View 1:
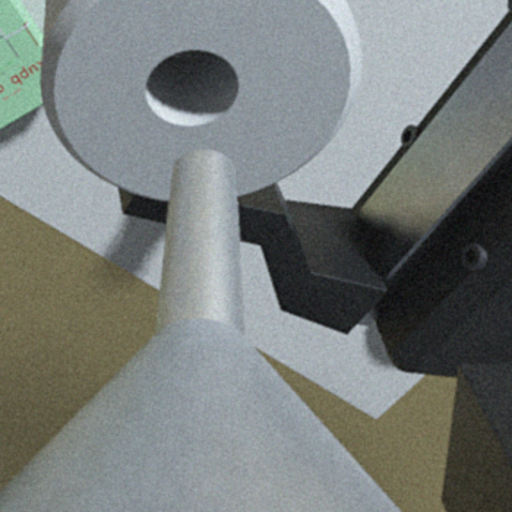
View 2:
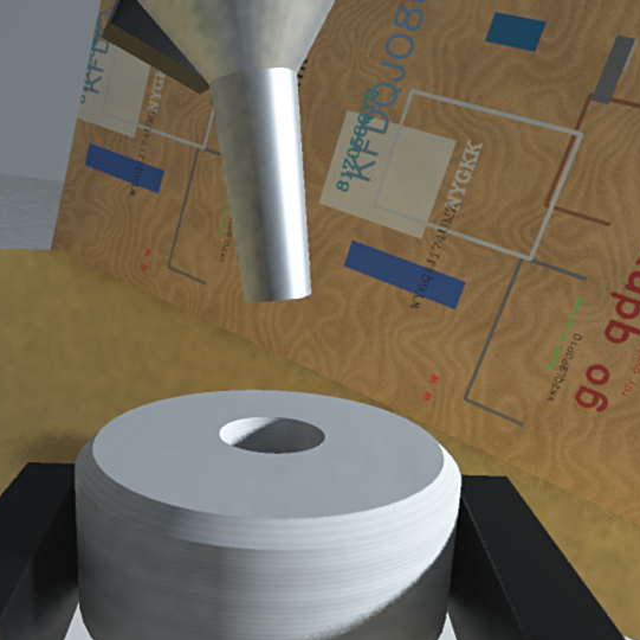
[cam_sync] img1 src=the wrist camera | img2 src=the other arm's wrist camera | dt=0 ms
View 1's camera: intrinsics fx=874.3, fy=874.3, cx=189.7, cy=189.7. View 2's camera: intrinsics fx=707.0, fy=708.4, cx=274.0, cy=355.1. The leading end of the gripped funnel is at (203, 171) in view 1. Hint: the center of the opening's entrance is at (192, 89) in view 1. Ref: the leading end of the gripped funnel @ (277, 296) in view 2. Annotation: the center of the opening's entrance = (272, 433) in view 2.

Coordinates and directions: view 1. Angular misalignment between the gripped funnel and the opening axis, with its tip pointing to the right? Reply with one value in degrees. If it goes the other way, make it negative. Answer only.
+7

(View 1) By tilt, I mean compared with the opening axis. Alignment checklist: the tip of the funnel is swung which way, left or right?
right

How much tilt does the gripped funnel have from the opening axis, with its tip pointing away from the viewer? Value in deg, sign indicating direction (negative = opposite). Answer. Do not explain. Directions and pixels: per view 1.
-6

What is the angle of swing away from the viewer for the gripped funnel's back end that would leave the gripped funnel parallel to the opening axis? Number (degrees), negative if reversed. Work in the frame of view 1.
-6

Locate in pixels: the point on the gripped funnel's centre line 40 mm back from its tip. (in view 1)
(196, 490)

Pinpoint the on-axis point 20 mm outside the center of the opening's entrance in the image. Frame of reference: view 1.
(206, 188)

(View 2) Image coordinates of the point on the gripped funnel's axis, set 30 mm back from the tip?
(246, 22)

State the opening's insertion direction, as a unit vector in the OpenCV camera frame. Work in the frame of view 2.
[-0.04, 0.97, 0.24]

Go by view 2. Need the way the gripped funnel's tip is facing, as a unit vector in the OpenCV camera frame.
[0.11, 0.98, 0.19]

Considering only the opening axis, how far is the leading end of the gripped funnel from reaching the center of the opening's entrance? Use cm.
1.7 cm

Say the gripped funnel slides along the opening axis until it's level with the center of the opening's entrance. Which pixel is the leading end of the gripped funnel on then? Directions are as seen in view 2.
(272, 433)

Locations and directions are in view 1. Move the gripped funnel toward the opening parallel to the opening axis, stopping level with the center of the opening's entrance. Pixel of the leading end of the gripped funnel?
(192, 88)
